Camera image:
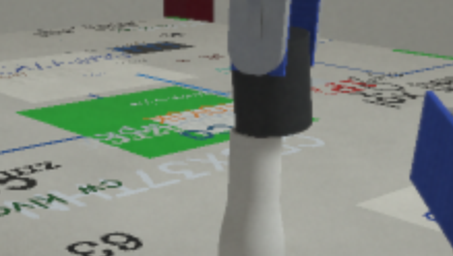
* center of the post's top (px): (256, 130)
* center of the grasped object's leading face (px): (273, 124)
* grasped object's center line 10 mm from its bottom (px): (271, 84)
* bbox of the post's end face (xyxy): [230, 124, 282, 136]
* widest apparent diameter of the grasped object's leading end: 77 px
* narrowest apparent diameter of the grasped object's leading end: 26 px
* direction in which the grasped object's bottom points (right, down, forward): [0.12, 0.95, 0.29]
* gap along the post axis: 1 mm
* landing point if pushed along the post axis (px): (273, 130)
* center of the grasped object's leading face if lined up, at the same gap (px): (256, 124)

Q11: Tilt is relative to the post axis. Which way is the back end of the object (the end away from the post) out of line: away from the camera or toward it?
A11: Toward it

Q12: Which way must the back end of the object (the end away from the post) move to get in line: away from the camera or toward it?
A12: Away from the camera

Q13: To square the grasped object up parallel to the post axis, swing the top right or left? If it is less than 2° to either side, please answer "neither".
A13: right

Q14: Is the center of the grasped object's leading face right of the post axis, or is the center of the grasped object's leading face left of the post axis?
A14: right

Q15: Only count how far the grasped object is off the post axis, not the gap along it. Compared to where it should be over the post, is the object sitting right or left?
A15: right
